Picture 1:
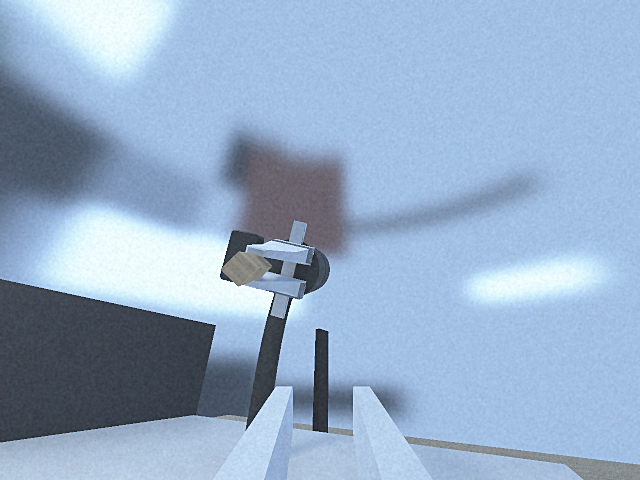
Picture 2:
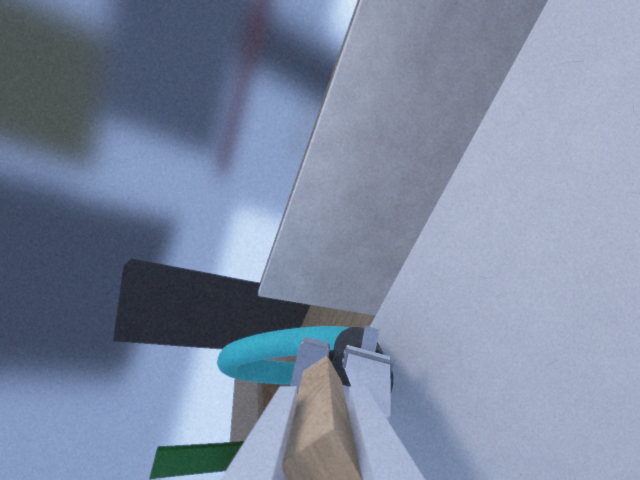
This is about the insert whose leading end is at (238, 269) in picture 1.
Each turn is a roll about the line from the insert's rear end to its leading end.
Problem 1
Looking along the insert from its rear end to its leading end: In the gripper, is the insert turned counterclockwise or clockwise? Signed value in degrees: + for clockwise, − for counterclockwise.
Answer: -31
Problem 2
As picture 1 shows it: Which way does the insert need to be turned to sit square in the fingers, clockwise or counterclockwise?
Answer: counterclockwise
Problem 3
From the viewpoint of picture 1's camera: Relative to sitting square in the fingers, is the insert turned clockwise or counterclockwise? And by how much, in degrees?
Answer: clockwise, 31°
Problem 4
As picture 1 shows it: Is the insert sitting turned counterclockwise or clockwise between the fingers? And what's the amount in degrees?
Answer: clockwise, 31°
